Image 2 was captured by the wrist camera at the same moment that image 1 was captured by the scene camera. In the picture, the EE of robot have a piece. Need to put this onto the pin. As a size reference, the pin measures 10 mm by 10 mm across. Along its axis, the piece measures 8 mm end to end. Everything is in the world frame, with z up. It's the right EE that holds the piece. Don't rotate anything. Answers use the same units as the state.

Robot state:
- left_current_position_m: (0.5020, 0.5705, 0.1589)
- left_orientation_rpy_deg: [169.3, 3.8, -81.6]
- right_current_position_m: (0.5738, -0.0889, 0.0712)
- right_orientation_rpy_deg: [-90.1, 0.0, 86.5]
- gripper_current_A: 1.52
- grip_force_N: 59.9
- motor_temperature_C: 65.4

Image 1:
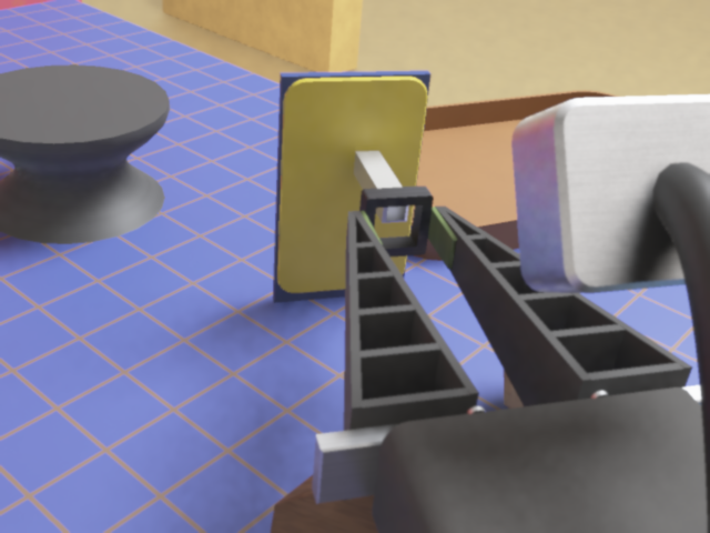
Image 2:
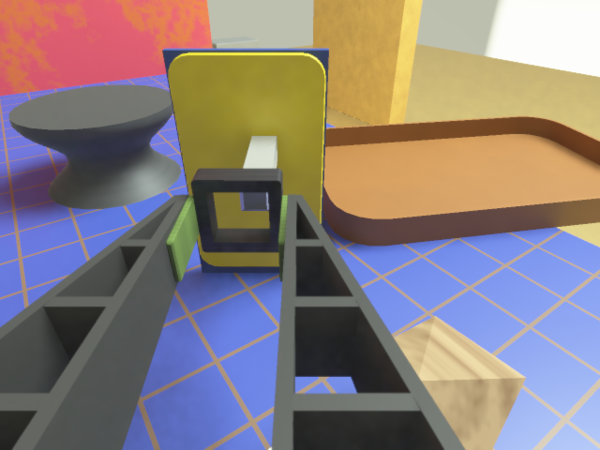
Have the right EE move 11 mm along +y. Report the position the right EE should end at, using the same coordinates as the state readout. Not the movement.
(0.5738, -0.0779, 0.0712)
